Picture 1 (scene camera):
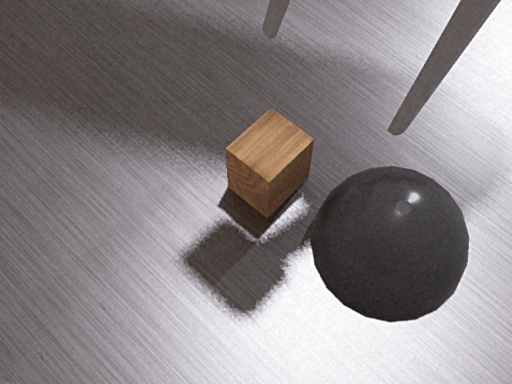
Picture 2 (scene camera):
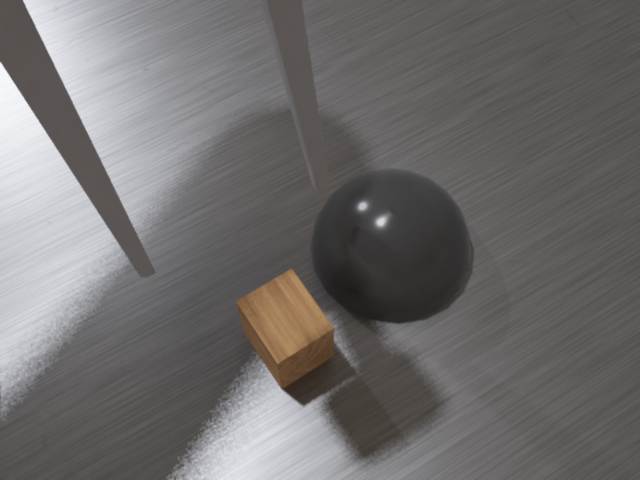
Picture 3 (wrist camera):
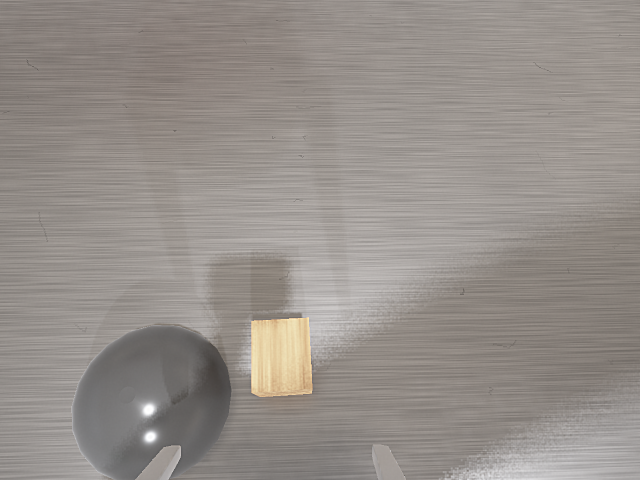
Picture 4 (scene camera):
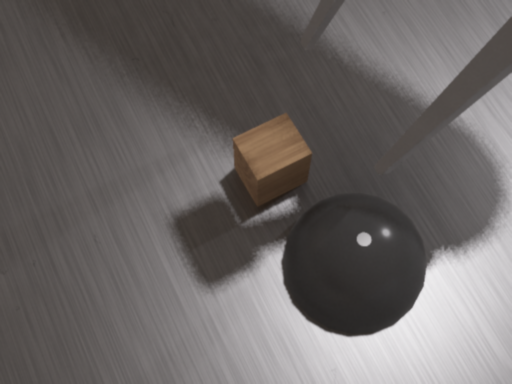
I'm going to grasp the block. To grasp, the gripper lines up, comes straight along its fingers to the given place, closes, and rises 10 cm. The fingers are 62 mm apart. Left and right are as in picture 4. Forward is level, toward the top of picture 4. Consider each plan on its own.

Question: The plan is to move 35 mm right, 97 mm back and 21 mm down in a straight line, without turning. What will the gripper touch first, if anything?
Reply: The dome

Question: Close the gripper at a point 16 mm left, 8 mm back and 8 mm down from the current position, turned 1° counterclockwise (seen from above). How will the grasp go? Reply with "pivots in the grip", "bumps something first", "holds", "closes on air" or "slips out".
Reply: closes on air

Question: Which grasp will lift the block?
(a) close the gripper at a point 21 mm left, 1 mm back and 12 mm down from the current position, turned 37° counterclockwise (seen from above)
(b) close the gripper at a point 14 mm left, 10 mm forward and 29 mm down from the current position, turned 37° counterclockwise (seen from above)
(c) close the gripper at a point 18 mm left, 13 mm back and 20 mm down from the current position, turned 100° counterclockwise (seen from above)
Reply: (c)
